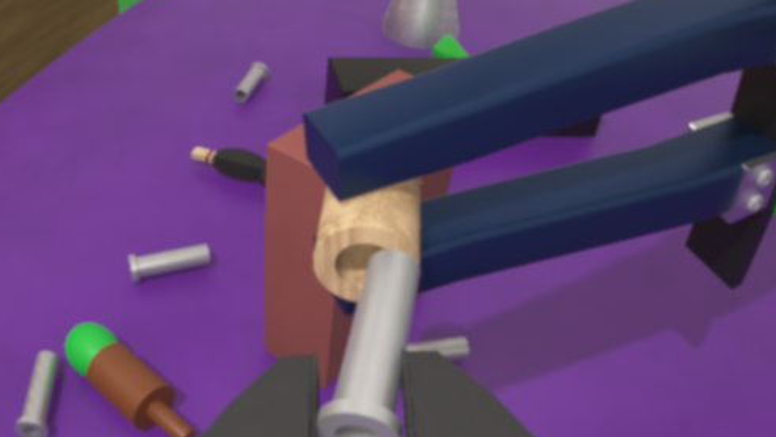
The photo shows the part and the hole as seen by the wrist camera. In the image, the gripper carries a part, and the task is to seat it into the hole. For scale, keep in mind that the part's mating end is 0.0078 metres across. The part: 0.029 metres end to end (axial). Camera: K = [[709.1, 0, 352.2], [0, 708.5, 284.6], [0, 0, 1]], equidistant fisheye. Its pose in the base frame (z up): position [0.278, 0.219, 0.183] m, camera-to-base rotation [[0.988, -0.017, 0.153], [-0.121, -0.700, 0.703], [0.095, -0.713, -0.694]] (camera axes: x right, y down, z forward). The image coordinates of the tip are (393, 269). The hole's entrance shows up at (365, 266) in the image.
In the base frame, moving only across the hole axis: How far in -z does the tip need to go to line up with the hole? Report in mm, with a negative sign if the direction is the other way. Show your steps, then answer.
Move right ≈ -4.2 mm, along [0.98, -0.20, 0.06]
Move away from the camera ≈ 3.1 mm, along [0.07, 0.02, -1.00]
z: -4.2 × 0.06 + 3.1 × -1.0 = -3.4 mm
=> 3.4

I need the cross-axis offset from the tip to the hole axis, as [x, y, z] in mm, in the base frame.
[-3.9, 0.9, -3.4]

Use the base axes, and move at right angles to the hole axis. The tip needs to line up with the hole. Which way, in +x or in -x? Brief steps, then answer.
Move right ≈ -4.2 mm, along [0.98, -0.20, 0.06]
Move away from the camera ≈ 3.1 mm, along [0.07, 0.02, -1.00]
x: -4.2 × 0.98 + 3.1 × 0.07 = -3.9 mm
=> -x

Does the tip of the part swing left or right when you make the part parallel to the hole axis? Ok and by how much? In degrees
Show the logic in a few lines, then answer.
Tip at (393, 269)
20 mm back along its center line: (370, 377)
If it were straight, that would be at (387, 379)
The difference has a component of 16.7 px left
At about 7.88 px/mm, that's 16.7 / 7.88 = 2.1 mm
Its rear end leans asin(2.1 / 20) = 6° that way, so its tip points right
=> Left, 6°

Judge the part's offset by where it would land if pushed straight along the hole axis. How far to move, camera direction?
3.1 mm away from the camera.

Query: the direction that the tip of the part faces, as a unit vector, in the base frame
[0.30, 0.95, 0.04]
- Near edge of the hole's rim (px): (367, 243)
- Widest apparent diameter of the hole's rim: 63 px
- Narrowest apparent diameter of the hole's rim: 45 px
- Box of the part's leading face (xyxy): [367, 249, 420, 288]
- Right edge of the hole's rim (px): (397, 269)
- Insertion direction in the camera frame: [0.08, -0.71, 0.70]
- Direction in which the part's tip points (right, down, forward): [0.19, -0.70, 0.69]
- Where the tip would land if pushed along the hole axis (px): (394, 253)
